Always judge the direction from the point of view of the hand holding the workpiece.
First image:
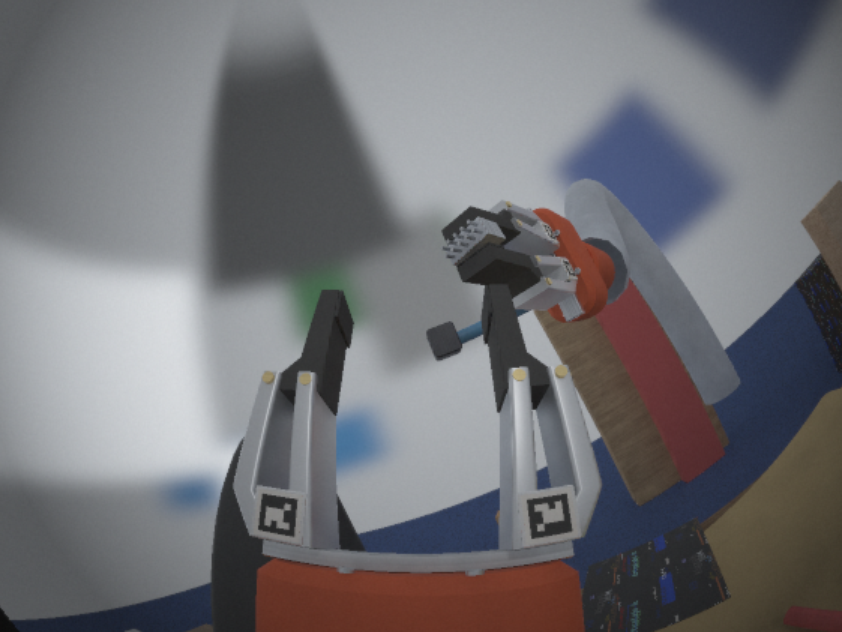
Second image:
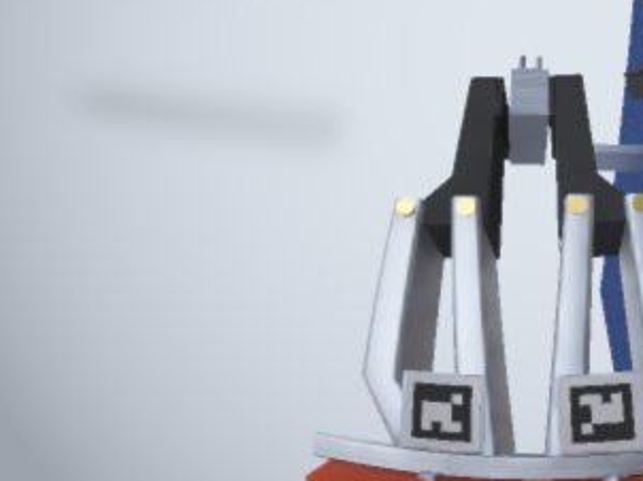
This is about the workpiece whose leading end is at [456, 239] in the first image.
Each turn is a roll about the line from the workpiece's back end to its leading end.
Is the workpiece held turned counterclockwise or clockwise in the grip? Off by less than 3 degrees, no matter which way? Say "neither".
clockwise
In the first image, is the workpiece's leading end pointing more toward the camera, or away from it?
toward
